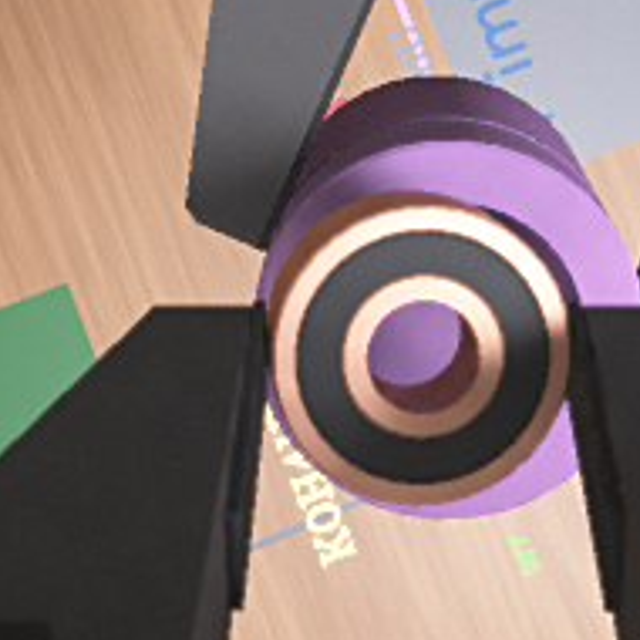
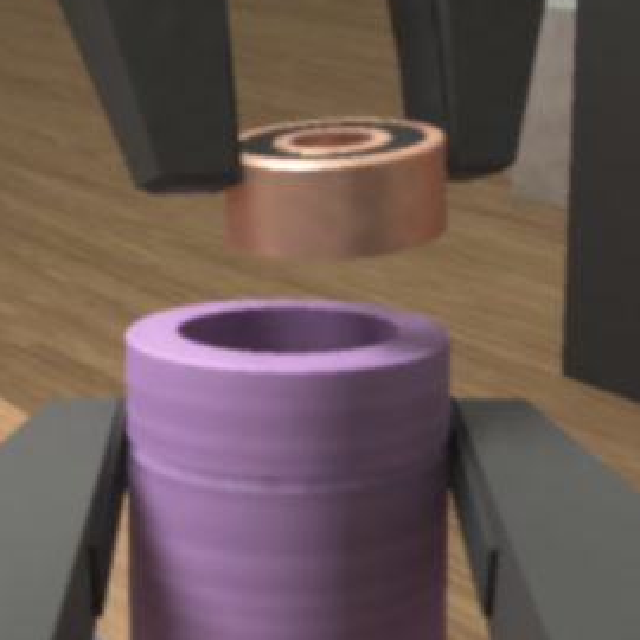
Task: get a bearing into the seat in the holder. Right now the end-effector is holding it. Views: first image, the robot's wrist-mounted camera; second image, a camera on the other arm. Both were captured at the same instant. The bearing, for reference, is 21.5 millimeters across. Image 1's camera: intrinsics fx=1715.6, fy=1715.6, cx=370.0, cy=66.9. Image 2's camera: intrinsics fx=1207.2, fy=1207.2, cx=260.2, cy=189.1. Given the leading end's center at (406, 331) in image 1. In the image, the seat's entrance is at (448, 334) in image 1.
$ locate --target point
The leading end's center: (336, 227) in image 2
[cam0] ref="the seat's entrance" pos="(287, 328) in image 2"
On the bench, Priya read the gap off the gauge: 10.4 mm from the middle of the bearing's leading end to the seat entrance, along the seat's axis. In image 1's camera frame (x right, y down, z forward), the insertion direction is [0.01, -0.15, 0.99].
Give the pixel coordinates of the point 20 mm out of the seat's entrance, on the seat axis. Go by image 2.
(288, 128)
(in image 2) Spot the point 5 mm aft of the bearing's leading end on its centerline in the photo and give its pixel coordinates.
(333, 178)
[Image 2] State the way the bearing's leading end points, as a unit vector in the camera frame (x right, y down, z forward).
[0.07, 0.97, 0.23]
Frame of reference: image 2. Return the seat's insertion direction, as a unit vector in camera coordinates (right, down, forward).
[0.00, 1.00, 0.09]
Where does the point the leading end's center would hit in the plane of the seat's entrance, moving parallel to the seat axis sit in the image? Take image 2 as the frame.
(336, 332)
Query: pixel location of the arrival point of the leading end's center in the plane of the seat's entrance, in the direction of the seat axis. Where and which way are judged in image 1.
(404, 293)
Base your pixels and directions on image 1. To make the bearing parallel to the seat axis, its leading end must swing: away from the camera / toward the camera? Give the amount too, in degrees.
5 degrees toward
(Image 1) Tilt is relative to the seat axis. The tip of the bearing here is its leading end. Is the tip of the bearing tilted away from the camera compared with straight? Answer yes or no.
yes
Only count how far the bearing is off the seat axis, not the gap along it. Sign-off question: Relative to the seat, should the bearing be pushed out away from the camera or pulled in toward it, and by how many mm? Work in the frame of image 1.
Out away from the camera, 3.9 mm
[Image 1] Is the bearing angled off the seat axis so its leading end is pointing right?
No
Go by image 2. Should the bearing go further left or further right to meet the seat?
left
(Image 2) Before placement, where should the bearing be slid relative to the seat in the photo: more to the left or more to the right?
It should be slid more to the left.
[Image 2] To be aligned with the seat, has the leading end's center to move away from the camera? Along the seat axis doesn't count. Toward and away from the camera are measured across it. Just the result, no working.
Yes
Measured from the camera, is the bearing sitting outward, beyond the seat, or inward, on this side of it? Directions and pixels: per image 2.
Inward
